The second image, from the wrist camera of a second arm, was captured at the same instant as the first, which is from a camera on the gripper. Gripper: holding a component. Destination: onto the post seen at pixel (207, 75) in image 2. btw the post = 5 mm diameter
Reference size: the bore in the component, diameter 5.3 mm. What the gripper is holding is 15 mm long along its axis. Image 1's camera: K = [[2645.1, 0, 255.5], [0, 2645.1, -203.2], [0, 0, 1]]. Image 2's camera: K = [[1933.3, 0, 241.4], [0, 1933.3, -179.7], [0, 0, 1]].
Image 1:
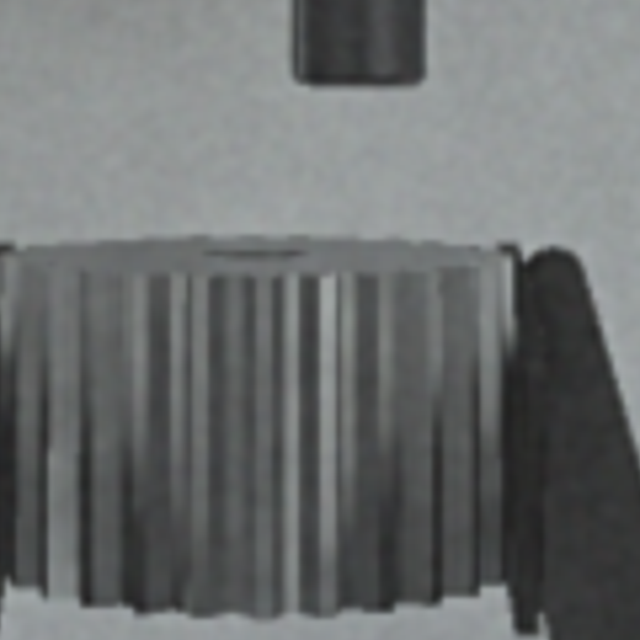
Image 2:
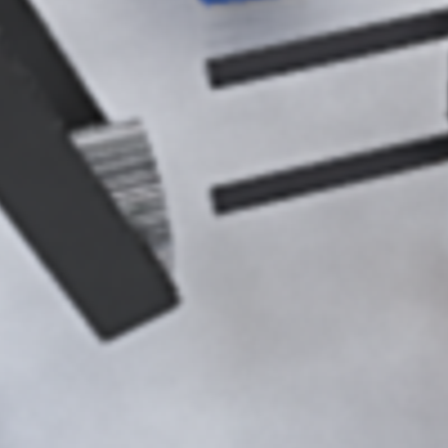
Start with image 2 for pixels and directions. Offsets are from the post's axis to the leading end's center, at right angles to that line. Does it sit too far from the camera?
Yes.

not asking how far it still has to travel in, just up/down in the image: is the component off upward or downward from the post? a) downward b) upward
a

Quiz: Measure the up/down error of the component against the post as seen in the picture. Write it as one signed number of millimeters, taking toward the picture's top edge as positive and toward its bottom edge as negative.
-16.4 mm

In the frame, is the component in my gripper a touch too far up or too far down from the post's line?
down
